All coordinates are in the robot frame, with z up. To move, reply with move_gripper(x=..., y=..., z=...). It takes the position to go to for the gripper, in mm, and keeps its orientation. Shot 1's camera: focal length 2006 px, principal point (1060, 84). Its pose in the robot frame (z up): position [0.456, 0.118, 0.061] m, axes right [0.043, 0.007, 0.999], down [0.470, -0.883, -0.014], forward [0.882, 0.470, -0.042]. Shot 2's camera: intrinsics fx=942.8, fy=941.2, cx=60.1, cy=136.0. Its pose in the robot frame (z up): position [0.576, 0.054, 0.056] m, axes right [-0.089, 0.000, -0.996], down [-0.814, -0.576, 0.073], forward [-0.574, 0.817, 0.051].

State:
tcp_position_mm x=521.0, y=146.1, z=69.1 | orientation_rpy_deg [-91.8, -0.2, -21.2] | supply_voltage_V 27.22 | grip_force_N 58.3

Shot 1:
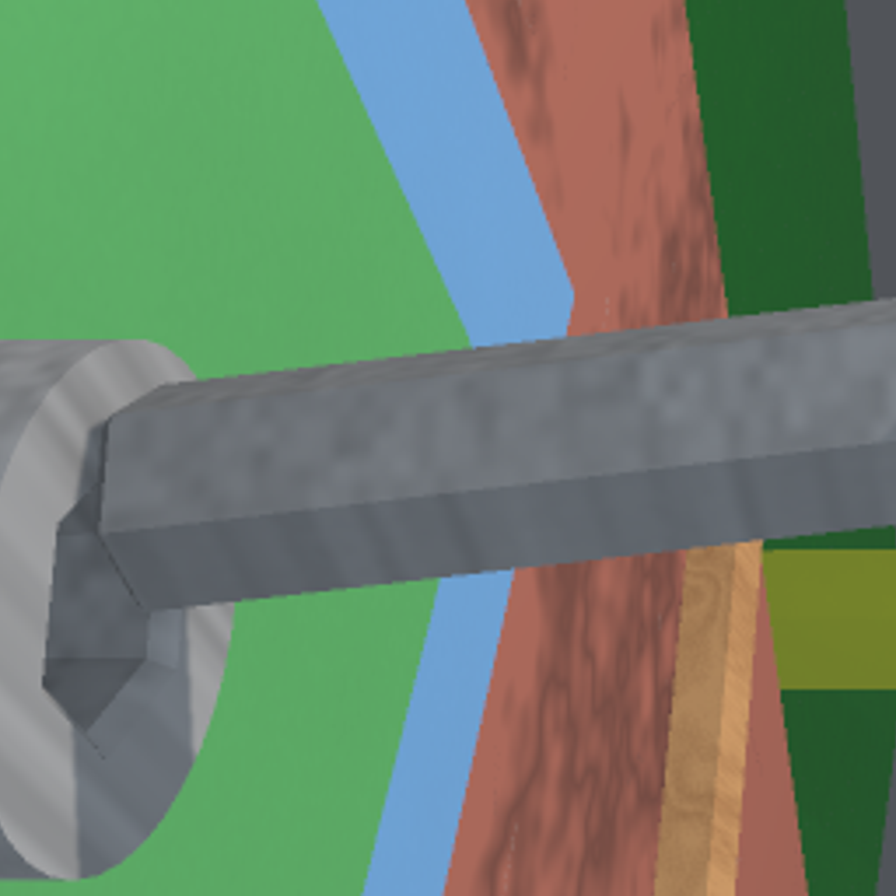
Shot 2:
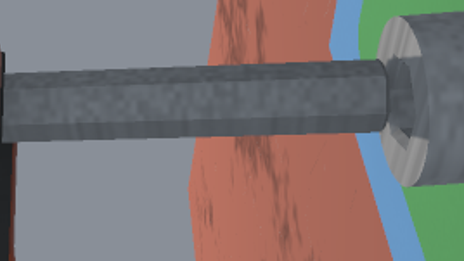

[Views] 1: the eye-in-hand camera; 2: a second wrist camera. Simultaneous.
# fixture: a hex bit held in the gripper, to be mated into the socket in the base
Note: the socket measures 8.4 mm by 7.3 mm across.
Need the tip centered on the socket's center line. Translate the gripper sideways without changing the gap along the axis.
move_gripper(x=522.2, y=143.0, z=69.1)
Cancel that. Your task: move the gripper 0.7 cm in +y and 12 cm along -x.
move_gripper(x=401.0, y=153.1, z=69.1)
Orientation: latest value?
[-91.8, -0.2, -21.2]
